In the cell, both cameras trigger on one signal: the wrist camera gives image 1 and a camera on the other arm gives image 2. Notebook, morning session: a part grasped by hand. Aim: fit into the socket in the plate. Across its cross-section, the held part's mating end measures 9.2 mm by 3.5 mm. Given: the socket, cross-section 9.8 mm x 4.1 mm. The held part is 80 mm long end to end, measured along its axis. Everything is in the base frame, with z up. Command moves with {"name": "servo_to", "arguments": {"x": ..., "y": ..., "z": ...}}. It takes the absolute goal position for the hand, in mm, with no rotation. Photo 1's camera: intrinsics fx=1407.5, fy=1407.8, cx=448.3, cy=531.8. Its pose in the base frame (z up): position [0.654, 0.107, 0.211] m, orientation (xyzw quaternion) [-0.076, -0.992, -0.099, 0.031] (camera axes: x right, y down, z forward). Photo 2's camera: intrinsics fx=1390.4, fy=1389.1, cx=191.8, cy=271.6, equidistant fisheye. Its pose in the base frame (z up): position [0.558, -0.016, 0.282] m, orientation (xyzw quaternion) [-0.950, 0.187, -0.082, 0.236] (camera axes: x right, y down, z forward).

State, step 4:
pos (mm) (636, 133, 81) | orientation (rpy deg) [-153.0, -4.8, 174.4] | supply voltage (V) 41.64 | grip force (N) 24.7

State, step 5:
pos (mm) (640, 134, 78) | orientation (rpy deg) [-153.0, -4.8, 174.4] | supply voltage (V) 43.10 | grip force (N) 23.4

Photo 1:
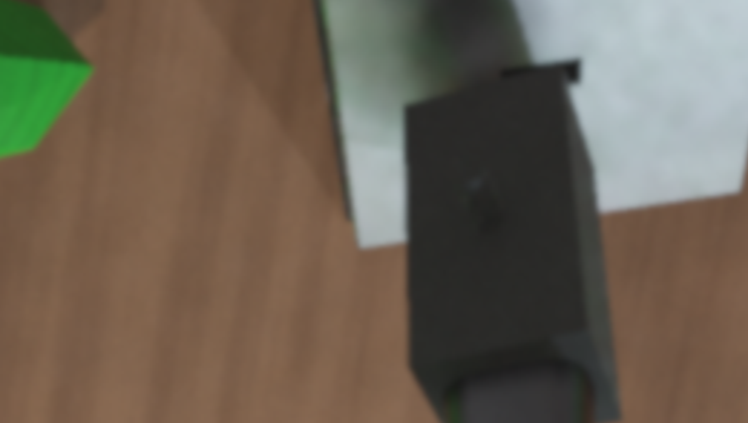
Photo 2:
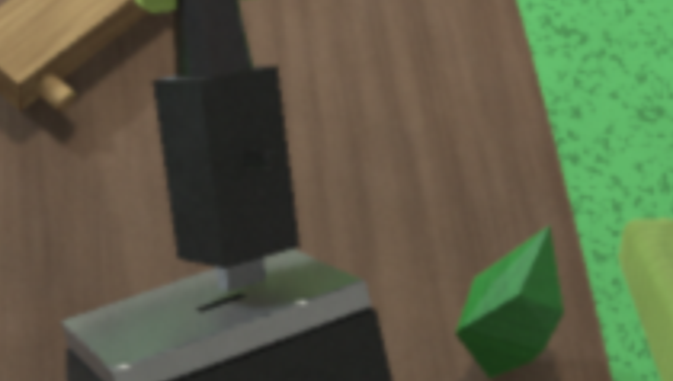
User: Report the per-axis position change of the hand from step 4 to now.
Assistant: (4, 1, -3)

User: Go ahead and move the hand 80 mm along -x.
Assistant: {"name": "servo_to", "arguments": {"x": 560, "y": 134, "z": 78}}
